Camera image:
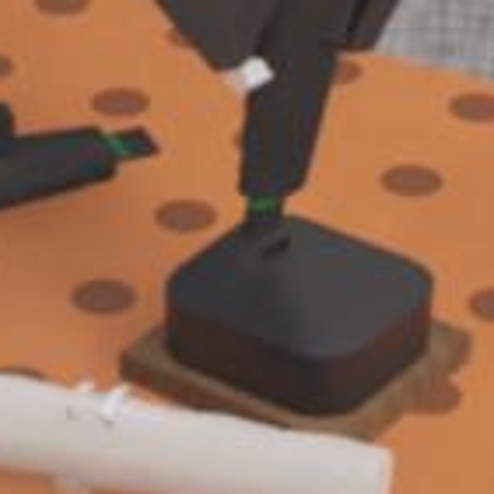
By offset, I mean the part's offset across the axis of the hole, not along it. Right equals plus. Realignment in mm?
2 mm
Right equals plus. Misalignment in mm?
-2 mm
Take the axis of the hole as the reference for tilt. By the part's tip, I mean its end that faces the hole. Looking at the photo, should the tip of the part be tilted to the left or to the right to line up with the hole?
To the right.
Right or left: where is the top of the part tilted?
right
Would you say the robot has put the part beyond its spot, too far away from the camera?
No
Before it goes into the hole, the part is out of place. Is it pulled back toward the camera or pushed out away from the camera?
Pulled back
